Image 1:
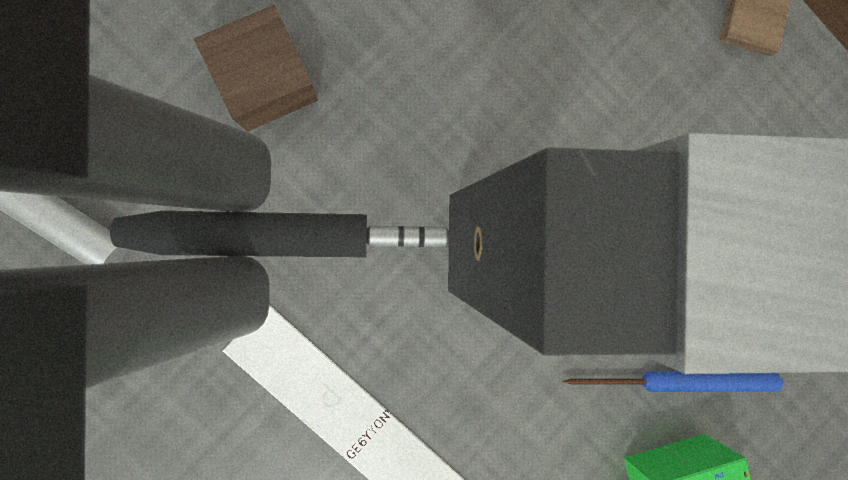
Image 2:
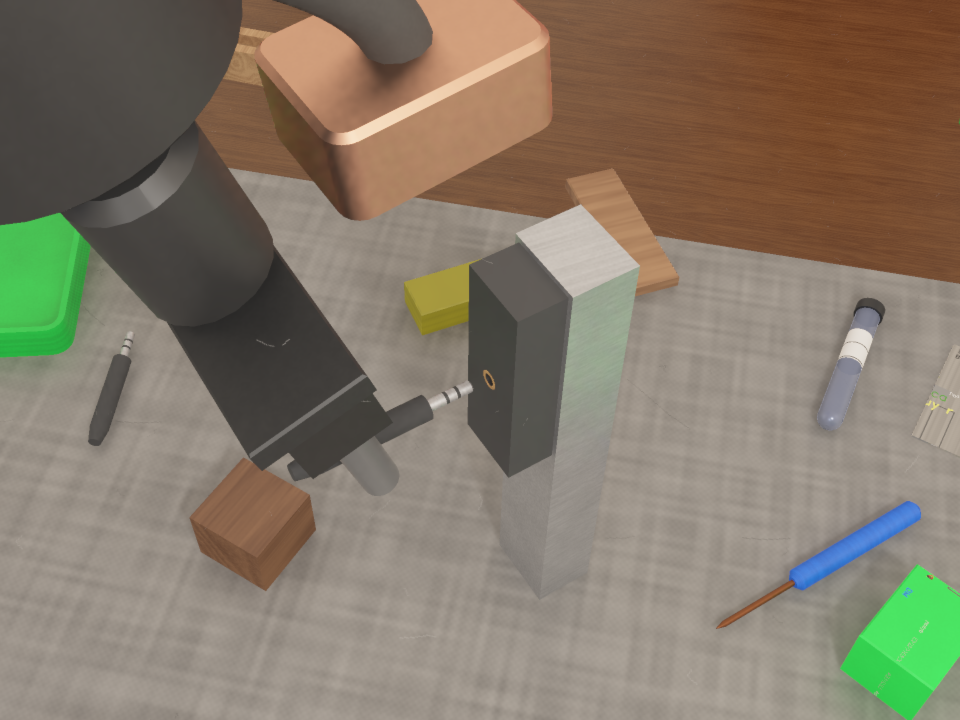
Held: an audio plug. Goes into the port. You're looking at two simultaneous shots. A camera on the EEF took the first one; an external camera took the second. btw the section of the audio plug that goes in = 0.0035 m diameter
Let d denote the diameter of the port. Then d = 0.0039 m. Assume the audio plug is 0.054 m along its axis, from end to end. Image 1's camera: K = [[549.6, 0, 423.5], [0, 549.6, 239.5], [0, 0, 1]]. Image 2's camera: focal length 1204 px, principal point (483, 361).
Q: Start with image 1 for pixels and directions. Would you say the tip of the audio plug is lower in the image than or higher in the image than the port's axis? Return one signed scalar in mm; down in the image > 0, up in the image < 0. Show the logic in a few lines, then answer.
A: Tip at (448, 237), port at (477, 243)
Gap along the axis ≈ 5.2 mm
Pushed straight in, it lands at (477, 237)
Its miss has a component of 6.0 px up in the image
Scale that way ≈ 5.76 px/mm
Offset = 6.0 / 5.76 = 1.0 mm
Final answer: -1.0
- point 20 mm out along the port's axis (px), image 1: (362, 241)
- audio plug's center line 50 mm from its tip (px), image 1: (145, 232)
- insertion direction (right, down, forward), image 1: [0.99, 0.01, 0.11]
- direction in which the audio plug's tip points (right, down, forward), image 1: [0.99, 0.01, 0.11]
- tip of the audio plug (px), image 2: (470, 385)
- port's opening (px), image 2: (489, 379)
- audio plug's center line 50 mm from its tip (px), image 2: (306, 465)
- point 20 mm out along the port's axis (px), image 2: (426, 410)
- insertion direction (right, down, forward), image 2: [0.85, -0.41, 0.34]
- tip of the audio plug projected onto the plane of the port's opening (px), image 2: (487, 377)
